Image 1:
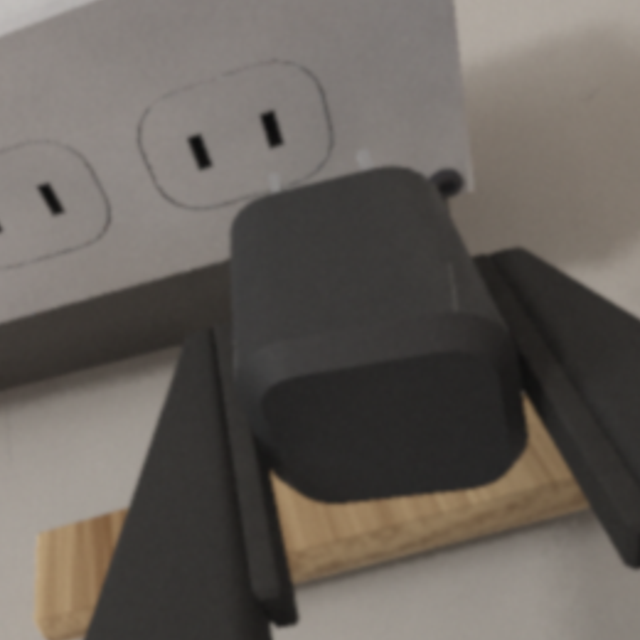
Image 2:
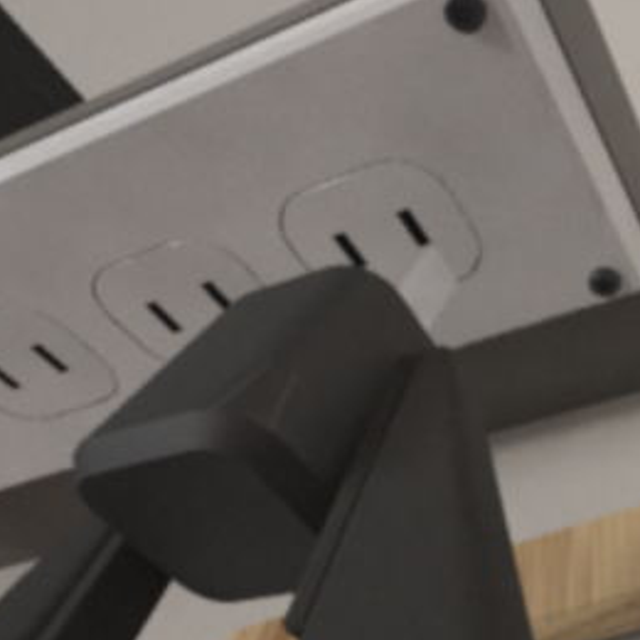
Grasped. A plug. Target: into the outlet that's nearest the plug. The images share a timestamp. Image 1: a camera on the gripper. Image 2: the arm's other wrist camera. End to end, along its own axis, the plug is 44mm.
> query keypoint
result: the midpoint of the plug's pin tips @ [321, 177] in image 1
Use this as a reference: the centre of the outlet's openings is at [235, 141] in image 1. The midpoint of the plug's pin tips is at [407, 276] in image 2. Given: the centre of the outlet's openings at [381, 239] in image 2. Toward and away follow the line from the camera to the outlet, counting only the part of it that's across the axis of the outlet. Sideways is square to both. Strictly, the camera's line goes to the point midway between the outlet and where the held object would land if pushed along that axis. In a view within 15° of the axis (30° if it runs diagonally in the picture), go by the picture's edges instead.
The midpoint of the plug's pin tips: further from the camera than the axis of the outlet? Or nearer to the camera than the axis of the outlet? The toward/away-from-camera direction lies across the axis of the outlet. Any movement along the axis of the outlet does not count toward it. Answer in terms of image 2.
Nearer
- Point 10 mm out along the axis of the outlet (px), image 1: [244, 174]
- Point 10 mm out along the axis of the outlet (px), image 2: [361, 273]
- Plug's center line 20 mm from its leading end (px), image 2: [340, 365]
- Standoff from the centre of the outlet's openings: 17 mm
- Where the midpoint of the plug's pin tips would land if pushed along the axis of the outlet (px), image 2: [435, 218]
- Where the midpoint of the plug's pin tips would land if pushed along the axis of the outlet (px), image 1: [297, 120]
